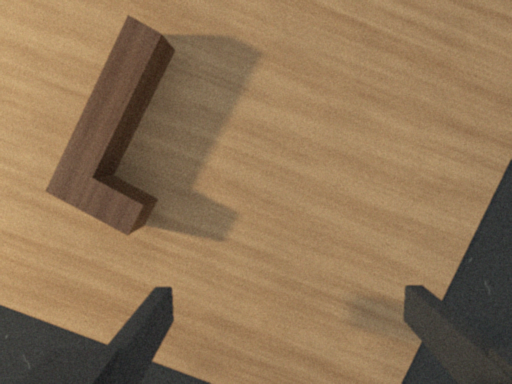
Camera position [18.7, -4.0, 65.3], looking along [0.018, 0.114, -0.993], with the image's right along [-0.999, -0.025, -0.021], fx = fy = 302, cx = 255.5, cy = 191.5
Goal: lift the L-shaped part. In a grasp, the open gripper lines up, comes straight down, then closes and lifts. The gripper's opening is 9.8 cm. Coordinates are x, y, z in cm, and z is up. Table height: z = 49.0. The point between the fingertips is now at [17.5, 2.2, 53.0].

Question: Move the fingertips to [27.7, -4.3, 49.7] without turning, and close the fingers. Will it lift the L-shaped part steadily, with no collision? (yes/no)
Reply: yes

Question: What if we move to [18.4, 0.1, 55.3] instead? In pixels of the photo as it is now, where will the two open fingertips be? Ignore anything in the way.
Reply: [129, 275] and [412, 273]

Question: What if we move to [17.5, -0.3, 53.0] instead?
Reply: [173, 247] and [407, 245]
